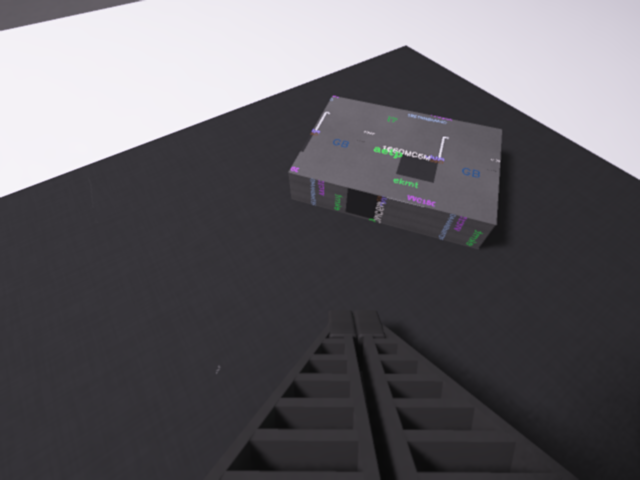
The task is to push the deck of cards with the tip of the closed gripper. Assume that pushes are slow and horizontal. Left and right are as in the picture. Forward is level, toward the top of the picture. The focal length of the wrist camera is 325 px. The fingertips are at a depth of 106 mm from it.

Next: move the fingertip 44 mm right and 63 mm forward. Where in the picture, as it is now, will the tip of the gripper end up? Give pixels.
(446, 184)

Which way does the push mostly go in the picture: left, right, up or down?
up

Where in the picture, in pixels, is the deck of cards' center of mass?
(397, 164)

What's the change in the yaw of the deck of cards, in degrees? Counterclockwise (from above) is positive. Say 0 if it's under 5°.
26

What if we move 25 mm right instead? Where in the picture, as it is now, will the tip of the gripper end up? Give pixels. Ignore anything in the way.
(428, 326)

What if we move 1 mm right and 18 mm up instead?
(362, 303)

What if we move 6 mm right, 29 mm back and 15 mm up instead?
(391, 425)
